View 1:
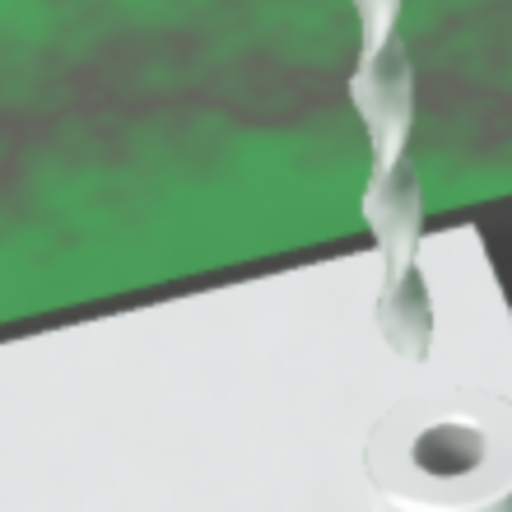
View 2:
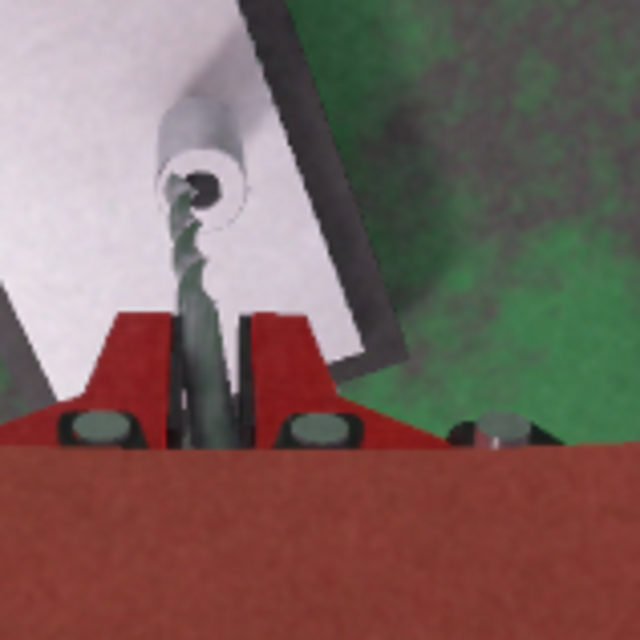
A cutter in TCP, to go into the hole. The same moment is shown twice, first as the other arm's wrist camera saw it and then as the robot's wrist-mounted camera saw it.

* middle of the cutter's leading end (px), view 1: [405, 345]
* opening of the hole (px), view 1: [449, 446]
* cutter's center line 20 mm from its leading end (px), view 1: [387, 146]
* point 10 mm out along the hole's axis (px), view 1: [435, 354]
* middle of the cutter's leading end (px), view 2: [180, 184]
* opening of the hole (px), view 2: [201, 190]
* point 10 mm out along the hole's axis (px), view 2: [202, 219]
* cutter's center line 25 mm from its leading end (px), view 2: [190, 262]
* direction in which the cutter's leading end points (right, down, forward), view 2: [-0.10, -0.29, 0.95]
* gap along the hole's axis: 7 mm
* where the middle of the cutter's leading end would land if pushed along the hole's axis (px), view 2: [180, 165]
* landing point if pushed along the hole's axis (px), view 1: [415, 410]
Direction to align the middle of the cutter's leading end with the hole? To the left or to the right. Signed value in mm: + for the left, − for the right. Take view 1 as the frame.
-2
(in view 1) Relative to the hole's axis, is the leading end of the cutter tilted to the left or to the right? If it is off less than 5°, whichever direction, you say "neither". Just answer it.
neither
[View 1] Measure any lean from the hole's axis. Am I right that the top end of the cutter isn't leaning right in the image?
No
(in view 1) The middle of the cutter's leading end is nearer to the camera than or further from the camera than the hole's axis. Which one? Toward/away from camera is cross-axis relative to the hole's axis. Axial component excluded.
further
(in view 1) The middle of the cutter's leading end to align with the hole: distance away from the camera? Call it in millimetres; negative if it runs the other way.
-4
